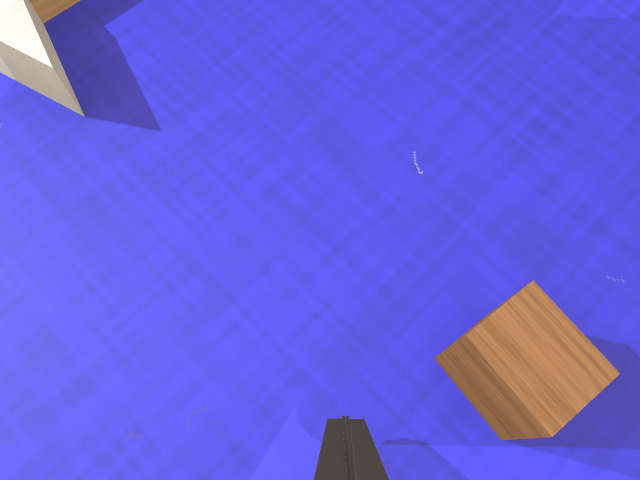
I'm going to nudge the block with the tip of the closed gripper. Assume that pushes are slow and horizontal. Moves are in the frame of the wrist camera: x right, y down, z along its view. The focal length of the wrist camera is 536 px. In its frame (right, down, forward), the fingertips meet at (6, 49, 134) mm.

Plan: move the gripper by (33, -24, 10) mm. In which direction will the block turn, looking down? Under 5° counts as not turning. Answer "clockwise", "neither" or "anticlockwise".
clockwise

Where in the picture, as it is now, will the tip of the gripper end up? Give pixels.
(465, 334)

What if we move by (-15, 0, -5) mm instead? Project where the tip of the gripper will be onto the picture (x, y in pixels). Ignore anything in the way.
(282, 443)
